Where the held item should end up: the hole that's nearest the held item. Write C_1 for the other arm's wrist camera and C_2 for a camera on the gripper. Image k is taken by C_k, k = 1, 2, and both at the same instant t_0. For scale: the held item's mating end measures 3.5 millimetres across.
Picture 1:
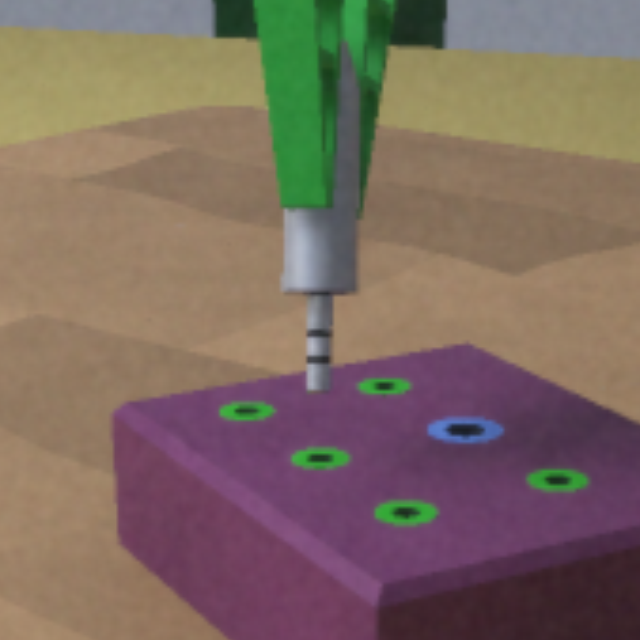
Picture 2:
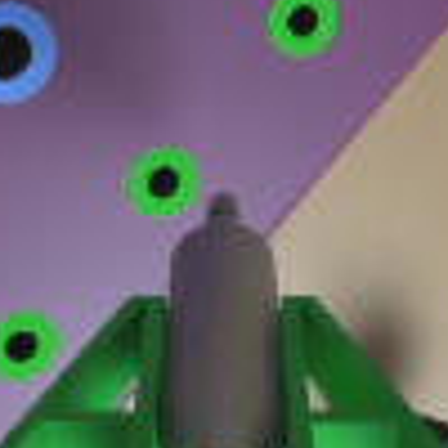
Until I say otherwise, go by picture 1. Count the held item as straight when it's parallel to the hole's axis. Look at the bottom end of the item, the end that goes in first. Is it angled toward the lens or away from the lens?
toward
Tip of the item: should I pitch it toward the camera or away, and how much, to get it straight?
Away, 19.5°
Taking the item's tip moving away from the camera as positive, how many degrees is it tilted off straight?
-19.5°
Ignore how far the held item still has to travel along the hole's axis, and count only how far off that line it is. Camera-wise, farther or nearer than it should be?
Nearer
